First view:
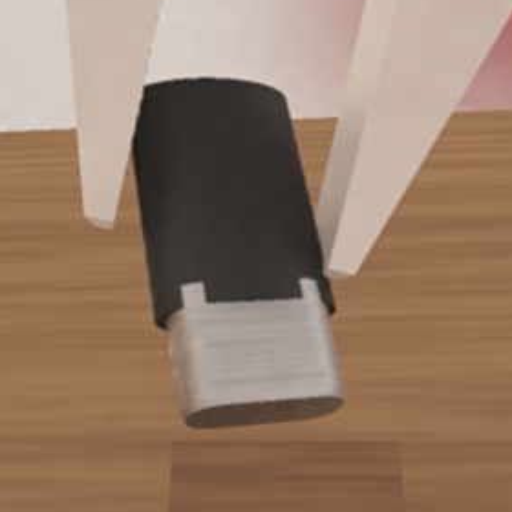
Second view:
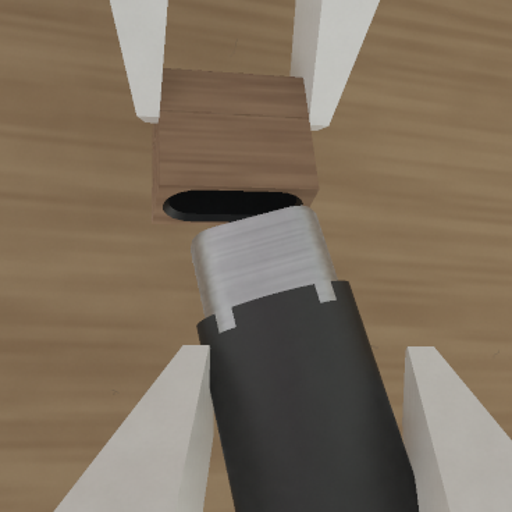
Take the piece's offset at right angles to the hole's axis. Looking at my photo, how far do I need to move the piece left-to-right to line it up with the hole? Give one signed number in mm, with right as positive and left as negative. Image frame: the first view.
+2 mm
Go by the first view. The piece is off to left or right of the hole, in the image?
Left
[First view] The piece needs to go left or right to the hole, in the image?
Right
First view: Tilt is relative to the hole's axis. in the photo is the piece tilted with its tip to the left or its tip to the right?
right
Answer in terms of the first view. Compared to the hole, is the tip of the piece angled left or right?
Right.
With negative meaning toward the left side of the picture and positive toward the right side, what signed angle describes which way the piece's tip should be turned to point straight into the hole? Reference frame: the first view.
-10°
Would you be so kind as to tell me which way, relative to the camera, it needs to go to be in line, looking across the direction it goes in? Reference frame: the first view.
Away from the camera
